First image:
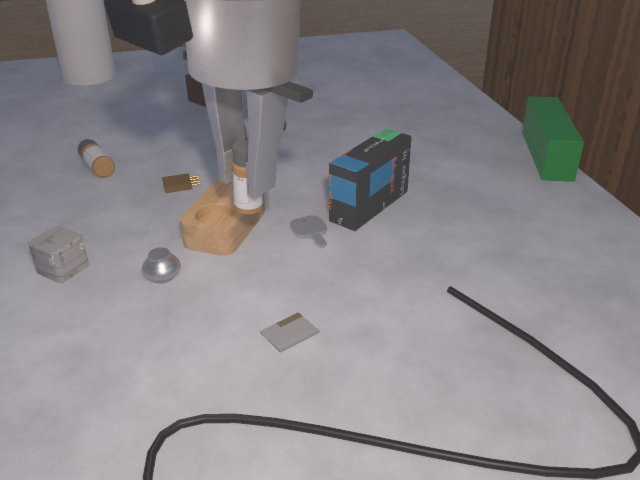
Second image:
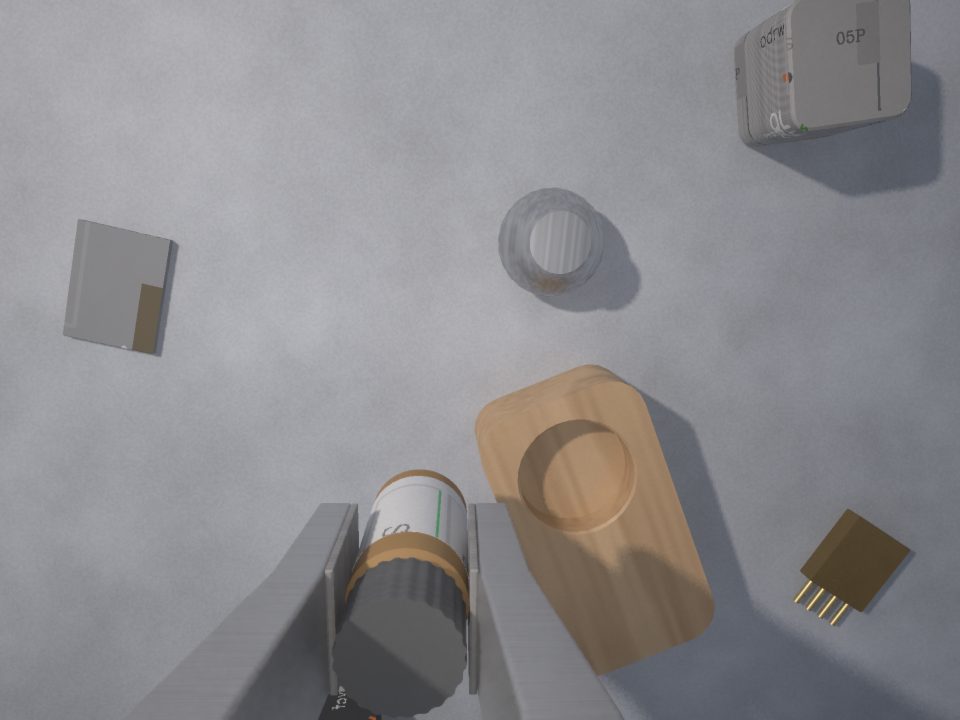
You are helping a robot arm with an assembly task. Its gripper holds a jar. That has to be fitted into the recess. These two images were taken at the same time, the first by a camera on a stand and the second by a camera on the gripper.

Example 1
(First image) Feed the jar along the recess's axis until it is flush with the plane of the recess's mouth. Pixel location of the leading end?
(250, 231)
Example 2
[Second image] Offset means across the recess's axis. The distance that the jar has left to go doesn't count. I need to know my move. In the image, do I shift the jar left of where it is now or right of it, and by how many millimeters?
Right of it, 39.2 mm
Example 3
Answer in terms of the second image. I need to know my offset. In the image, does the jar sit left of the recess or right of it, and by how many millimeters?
Left of it, 39.2 mm
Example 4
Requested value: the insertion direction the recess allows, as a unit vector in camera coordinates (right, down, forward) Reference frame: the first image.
[0.01, 0.84, 0.54]
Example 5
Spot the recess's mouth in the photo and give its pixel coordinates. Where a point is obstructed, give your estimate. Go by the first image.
(214, 213)
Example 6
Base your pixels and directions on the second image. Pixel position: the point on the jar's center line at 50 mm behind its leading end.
(400, 649)
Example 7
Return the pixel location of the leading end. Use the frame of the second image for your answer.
(420, 510)
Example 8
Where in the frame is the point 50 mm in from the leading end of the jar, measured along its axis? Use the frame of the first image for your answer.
(246, 148)
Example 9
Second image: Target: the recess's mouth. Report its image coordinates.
(577, 478)
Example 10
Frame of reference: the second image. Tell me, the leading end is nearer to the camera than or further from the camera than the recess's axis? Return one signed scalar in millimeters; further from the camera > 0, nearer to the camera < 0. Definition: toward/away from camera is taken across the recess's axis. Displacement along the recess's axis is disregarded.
-12.2
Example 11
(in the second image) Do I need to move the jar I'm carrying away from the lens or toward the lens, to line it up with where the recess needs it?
I need to move it away from the lens.
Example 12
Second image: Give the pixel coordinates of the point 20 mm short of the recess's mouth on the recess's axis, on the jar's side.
(597, 508)
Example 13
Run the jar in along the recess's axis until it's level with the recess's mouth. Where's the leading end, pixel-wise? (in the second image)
(421, 478)
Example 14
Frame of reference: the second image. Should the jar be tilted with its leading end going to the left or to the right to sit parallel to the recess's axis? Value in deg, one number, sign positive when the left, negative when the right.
+3
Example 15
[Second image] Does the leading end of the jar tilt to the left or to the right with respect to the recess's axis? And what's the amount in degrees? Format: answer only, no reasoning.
right, 3°
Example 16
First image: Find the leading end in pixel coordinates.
(248, 208)
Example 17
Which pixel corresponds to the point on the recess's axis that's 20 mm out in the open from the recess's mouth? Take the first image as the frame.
(212, 191)
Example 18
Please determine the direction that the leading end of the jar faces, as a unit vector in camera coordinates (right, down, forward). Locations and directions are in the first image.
[-0.04, 0.83, 0.56]
